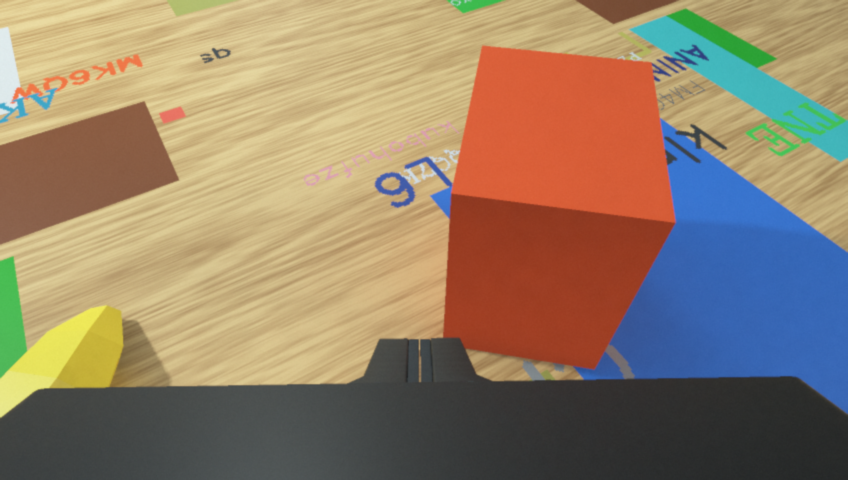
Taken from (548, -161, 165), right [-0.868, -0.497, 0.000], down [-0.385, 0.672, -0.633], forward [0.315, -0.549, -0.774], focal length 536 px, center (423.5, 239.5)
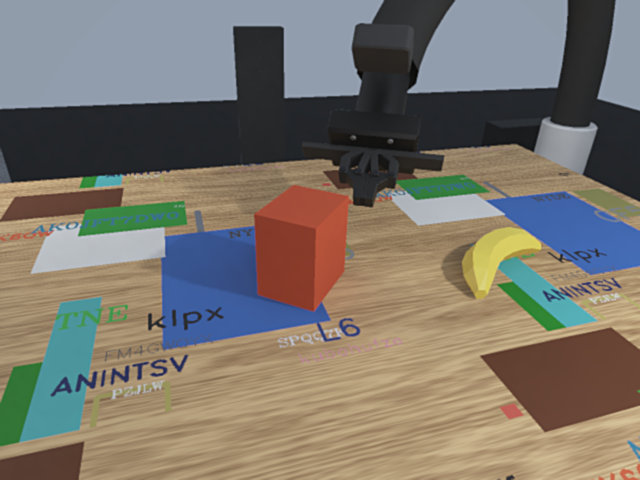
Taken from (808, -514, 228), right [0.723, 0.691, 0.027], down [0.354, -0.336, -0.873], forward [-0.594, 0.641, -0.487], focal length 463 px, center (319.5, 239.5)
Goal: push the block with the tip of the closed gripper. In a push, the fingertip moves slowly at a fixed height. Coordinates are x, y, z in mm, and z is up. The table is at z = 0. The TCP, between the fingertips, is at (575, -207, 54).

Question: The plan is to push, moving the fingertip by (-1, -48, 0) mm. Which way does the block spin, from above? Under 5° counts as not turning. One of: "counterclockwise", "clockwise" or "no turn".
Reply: no turn

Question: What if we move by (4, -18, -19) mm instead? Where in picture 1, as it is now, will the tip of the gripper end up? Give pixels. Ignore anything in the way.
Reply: (442, 339)

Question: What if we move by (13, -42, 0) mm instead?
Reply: (455, 224)

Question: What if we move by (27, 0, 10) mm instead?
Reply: (314, 293)

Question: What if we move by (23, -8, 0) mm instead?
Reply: (353, 299)
